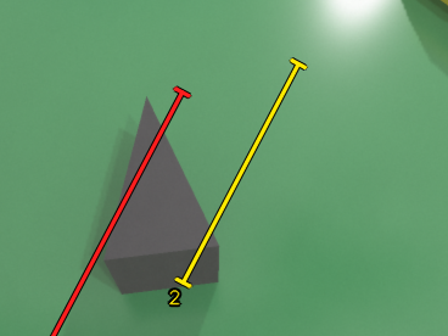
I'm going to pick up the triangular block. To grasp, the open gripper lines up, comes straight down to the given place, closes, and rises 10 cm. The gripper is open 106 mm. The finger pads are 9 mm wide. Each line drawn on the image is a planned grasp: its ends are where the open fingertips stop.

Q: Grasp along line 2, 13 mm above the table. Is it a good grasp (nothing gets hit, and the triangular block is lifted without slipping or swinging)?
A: No.
